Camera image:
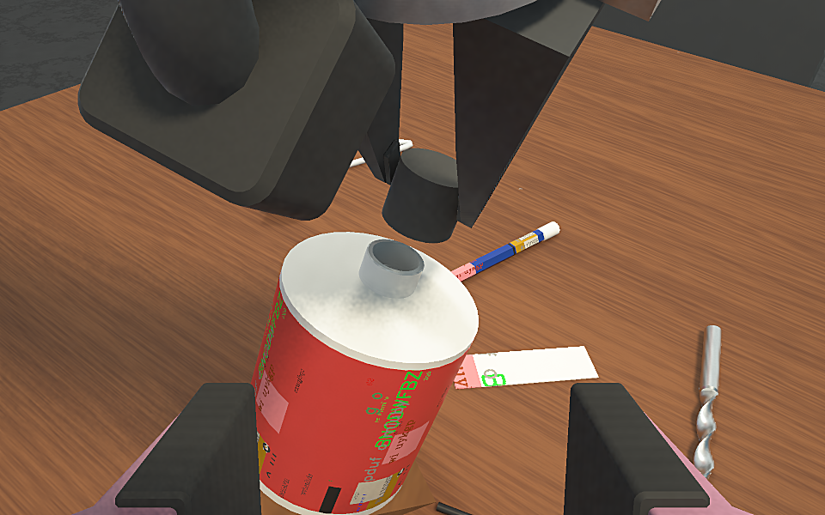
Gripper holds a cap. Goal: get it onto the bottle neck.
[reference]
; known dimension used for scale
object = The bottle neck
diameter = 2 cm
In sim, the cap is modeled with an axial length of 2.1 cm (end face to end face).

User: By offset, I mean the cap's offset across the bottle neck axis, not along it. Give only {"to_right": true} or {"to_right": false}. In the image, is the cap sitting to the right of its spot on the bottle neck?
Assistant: {"to_right": true}
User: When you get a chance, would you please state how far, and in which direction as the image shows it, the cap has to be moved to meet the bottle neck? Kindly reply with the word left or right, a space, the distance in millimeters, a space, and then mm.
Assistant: left 2.4 mm
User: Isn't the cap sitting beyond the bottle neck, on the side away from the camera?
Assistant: Yes
